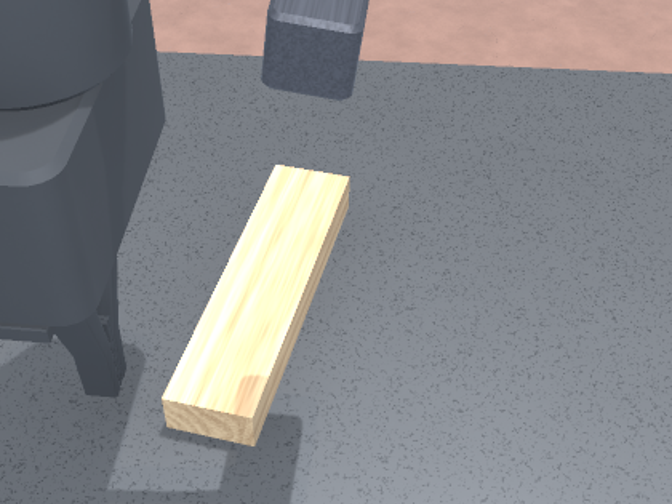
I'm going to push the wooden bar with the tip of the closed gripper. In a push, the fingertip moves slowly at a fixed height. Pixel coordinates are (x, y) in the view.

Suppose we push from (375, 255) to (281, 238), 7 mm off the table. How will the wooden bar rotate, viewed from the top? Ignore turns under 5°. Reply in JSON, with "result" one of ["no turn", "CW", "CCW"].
{"result": "CCW"}
